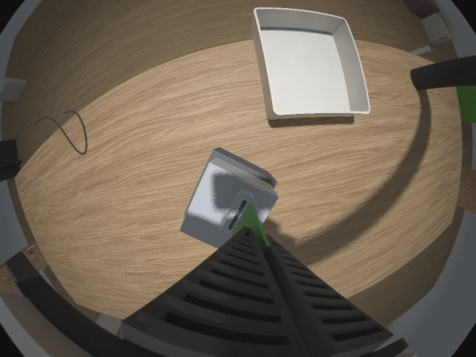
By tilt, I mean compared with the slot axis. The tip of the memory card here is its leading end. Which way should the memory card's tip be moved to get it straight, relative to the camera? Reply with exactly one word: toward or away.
away
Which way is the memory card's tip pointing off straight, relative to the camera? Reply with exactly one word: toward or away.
toward
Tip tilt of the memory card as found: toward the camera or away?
As found, the tip is tilted 15° toward the camera.
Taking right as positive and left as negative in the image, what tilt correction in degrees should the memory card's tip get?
10°
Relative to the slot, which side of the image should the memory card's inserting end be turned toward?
Right
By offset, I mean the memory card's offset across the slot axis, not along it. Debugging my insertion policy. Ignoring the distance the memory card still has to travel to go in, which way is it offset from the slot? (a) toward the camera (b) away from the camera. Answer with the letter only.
a
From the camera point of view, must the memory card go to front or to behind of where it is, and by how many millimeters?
To behind, 5.2 mm
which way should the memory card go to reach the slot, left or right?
left
